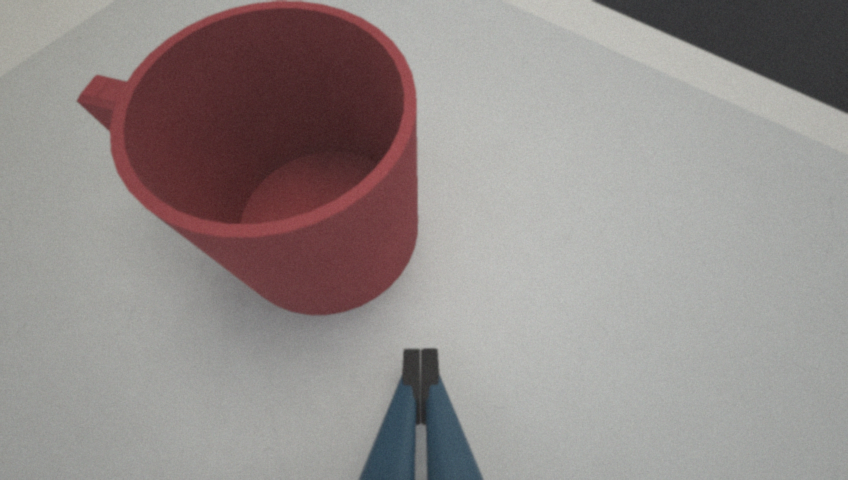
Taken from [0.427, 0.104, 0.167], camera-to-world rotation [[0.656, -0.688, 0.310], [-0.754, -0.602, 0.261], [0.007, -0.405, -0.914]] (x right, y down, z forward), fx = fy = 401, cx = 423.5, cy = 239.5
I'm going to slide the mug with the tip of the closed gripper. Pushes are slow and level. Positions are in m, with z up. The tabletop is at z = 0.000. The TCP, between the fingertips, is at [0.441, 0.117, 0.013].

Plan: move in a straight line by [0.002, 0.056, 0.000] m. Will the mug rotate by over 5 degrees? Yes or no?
Yes
